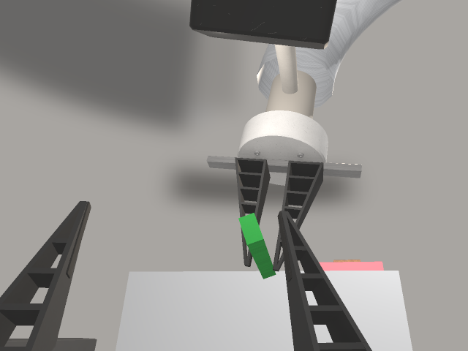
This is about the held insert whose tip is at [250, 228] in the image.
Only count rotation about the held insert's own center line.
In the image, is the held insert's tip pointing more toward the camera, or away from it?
toward
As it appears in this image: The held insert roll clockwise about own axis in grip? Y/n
no
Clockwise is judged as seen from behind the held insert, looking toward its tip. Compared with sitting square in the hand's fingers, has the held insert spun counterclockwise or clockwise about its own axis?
clockwise
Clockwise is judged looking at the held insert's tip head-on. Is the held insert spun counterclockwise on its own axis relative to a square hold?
yes
